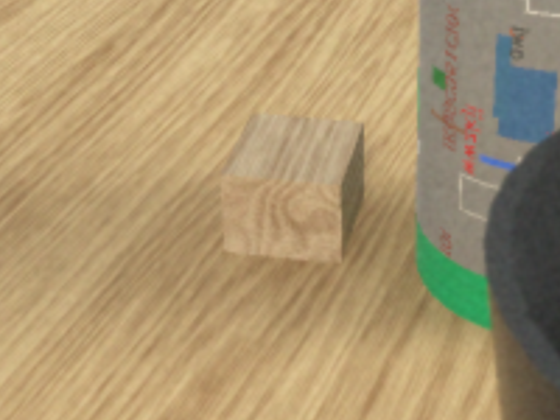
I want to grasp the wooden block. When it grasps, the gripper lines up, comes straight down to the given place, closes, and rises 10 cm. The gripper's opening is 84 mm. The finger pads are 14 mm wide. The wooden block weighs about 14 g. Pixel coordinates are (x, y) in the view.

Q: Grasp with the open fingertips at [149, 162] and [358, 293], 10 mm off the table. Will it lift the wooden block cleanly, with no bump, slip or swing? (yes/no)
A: no
